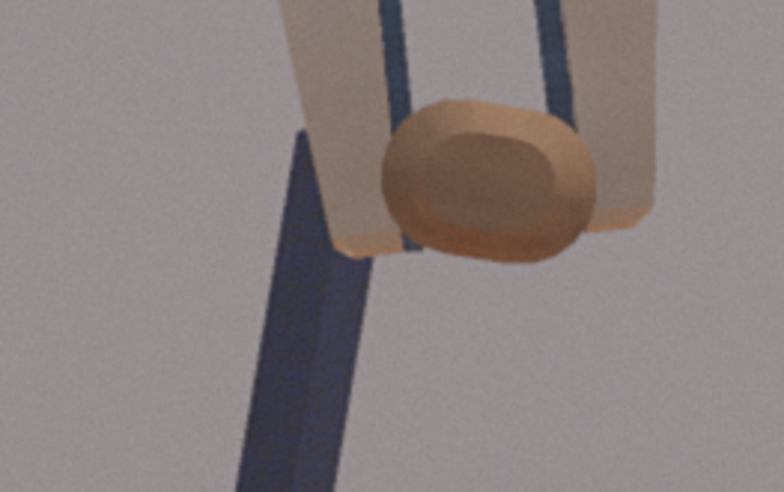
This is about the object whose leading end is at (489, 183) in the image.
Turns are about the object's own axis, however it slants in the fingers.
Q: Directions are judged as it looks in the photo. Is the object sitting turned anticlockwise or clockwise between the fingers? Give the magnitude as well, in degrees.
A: Clockwise, 15°

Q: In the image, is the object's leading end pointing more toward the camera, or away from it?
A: Toward
